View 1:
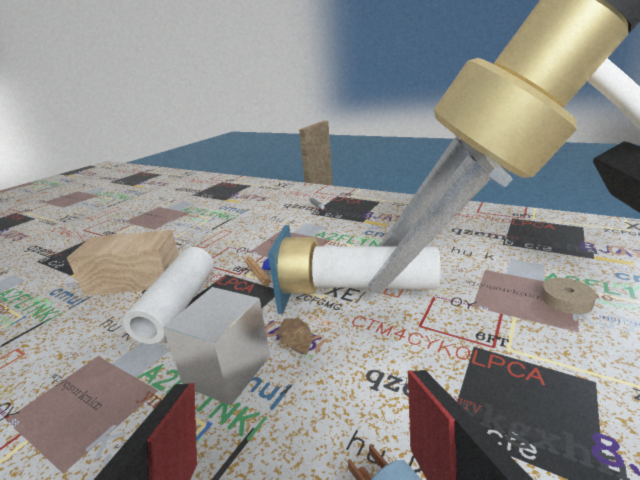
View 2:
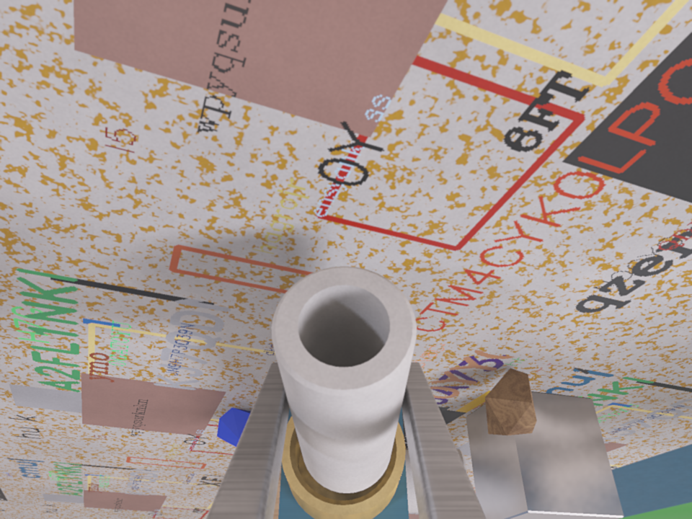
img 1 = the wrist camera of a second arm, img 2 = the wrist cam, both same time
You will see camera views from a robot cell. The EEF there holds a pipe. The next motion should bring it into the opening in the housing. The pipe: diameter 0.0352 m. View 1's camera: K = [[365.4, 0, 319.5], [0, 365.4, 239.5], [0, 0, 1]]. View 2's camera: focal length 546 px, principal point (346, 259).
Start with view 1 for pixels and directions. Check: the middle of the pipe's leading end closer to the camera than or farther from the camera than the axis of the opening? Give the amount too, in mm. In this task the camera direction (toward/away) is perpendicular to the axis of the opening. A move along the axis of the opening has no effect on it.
1.1 mm closer
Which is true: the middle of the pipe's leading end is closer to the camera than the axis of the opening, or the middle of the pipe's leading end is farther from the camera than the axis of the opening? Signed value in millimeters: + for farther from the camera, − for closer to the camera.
-1.1
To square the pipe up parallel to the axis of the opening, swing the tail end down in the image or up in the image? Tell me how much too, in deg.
0°
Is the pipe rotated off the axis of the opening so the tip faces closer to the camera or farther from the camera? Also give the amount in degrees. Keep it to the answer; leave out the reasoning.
0°
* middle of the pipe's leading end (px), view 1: (316, 266)
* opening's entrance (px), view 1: (314, 265)
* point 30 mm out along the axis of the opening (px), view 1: (348, 266)
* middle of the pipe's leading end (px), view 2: (346, 445)
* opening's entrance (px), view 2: (343, 447)
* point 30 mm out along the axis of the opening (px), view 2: (342, 423)
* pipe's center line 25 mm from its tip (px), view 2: (346, 425)
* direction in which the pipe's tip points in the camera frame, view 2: [0.01, 0.57, 0.82]
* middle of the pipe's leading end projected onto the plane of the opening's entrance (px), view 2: (346, 447)
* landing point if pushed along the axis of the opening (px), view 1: (314, 266)
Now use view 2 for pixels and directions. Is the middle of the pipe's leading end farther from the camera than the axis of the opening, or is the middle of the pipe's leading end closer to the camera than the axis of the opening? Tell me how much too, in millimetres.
0.2 mm farther
